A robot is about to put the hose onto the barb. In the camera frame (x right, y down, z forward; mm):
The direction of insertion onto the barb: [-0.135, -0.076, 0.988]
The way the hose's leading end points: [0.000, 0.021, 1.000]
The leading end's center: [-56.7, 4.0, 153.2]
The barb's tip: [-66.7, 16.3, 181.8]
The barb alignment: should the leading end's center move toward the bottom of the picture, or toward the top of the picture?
Down
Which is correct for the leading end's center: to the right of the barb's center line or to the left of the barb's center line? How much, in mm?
Right, 6 mm
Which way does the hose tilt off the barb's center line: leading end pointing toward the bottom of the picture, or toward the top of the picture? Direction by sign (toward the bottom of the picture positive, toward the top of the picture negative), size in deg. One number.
+6
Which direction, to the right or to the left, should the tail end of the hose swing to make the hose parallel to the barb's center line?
Right
